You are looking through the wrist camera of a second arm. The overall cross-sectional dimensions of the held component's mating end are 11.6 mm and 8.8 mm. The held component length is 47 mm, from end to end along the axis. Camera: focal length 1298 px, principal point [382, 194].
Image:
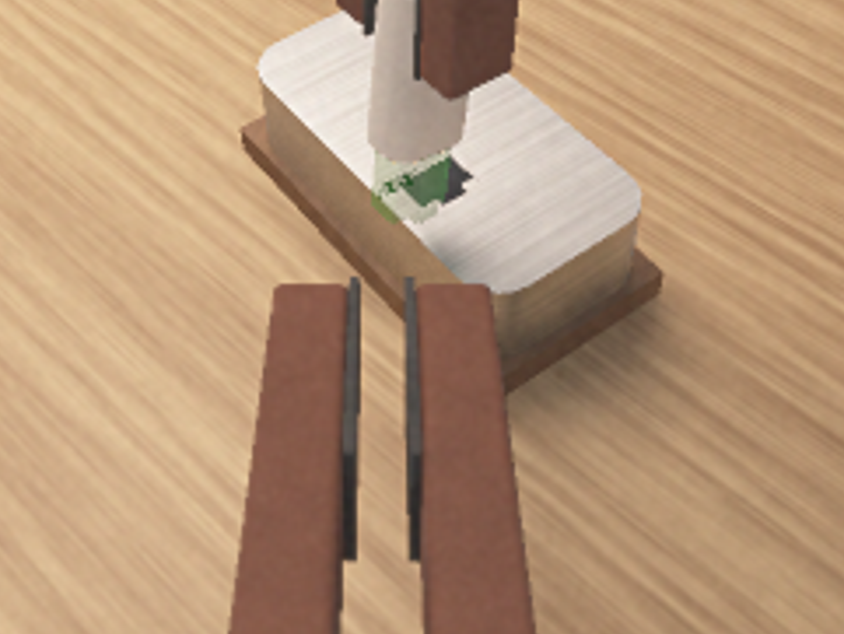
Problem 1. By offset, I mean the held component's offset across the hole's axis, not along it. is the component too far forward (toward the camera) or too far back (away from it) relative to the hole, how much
too far forward, 14 mm

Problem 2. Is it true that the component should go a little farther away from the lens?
Yes

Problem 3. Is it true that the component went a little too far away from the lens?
No

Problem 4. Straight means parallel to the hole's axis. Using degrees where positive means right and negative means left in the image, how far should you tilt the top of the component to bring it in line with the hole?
-6°

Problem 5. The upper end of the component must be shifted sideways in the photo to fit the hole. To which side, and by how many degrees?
Left, 6°

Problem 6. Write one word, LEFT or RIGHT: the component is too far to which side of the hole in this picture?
LEFT

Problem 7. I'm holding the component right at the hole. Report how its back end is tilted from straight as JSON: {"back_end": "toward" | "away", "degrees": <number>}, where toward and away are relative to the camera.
{"back_end": "away", "degrees": 8}
